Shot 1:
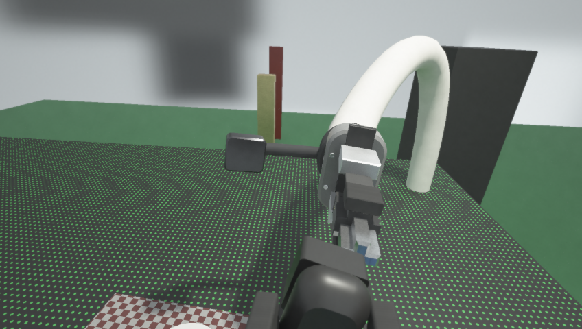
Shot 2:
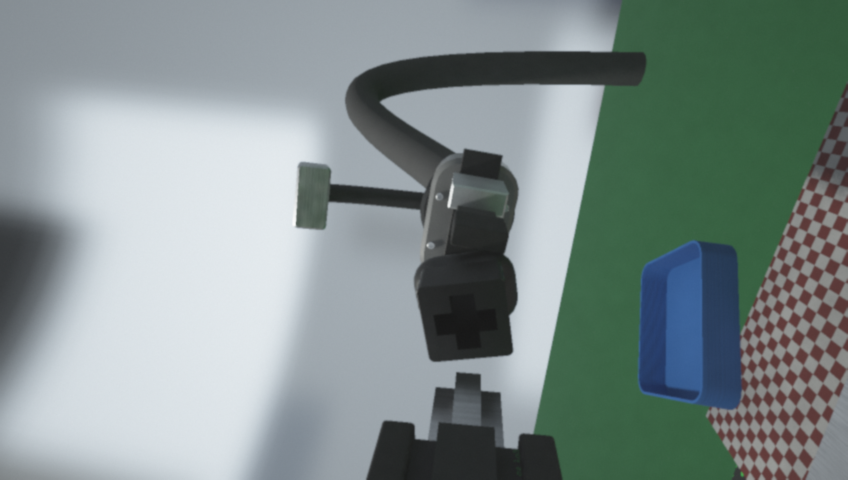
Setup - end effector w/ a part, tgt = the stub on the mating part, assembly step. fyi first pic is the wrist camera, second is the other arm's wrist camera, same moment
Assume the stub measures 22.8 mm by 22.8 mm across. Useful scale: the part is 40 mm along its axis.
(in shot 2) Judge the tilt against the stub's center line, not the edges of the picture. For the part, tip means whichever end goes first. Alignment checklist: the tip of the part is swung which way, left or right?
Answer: right
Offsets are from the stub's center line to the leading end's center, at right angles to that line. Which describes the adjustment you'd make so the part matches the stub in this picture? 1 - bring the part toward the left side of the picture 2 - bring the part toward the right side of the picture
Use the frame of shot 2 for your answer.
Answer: 2
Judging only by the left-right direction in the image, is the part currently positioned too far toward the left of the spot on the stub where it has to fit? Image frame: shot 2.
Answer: Yes
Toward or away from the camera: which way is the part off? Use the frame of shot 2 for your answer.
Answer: Toward the camera
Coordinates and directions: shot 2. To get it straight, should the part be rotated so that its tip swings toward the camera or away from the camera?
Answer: Away from the camera
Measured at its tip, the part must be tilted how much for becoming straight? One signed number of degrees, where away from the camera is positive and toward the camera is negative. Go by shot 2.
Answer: +1.6°
